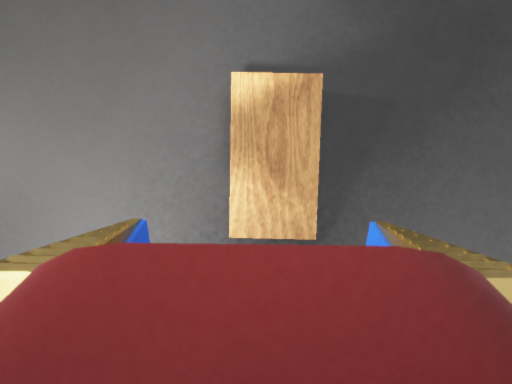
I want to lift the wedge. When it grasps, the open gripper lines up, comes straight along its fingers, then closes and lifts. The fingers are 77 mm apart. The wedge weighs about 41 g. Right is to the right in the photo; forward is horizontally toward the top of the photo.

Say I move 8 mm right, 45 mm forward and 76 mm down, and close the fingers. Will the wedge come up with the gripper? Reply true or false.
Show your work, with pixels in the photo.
Open fingertips: (207, 155) and (333, 156)
Their height above the table: 10 mm
Way in: clear.
The fingers overlap it by 6 mm from their tips.
Width at the pads: 53 mm
Once gripped, the pads press on it head-on.
Weight: about 41 g
Center of mass: (274, 139)
The pads can hold that.
Answer: true

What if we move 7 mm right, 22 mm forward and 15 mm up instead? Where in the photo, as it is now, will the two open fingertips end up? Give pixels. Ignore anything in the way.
(157, 166) and (402, 168)

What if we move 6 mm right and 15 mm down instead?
(178, 233) and (369, 235)

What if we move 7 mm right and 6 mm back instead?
(167, 252) and (386, 255)

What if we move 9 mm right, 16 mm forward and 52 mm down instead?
(201, 200) and (348, 202)

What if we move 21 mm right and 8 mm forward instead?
(209, 213) and (426, 215)

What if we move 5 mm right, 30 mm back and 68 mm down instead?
(199, 283) and (335, 285)

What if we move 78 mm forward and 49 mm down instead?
(186, 85) and (329, 86)

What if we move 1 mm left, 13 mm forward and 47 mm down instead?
(181, 206) and (332, 207)
